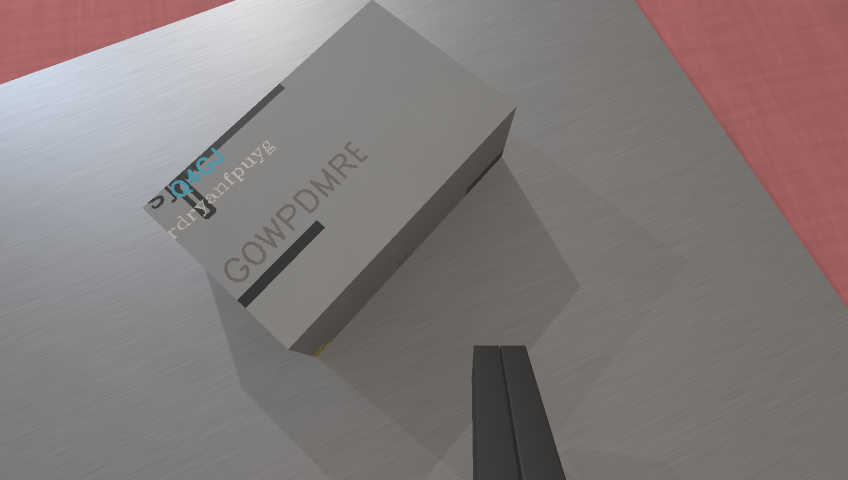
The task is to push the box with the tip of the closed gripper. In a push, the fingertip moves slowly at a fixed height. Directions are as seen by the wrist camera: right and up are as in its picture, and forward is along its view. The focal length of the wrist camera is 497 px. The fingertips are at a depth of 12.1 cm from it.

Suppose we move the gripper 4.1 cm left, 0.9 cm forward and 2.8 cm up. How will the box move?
It slides, and turns clockwise by about 20° (seen from above).

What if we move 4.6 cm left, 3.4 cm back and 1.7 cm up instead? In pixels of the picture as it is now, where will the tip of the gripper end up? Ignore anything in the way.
(263, 312)
